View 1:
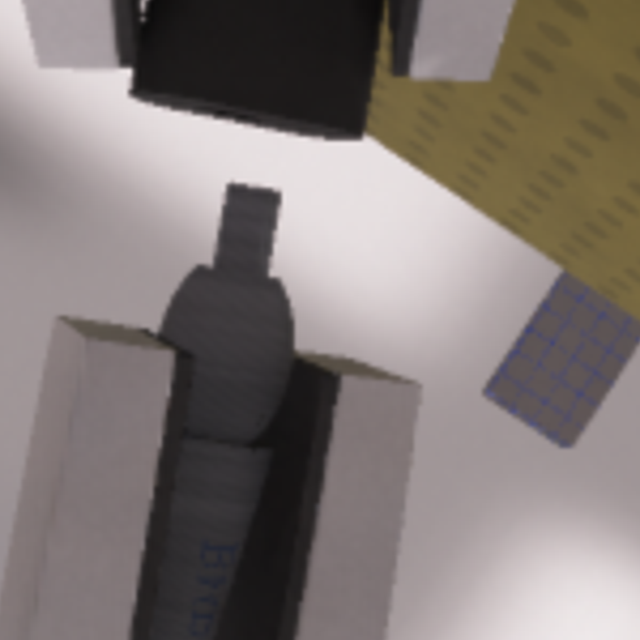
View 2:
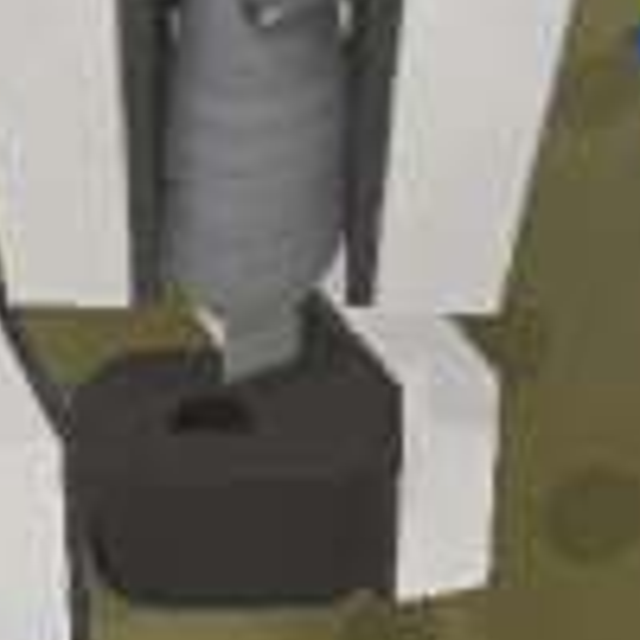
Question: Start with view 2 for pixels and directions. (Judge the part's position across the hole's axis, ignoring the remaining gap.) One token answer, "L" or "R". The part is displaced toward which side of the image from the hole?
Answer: R
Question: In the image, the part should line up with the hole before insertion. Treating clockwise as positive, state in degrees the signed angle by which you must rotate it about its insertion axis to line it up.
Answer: +24.3°
